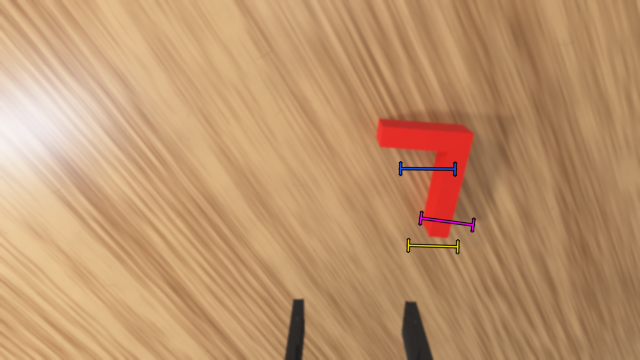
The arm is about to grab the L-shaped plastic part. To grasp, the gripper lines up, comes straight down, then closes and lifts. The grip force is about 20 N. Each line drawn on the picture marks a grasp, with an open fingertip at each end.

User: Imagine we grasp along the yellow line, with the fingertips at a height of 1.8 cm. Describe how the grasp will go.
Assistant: The fingers miss it, and close on air.
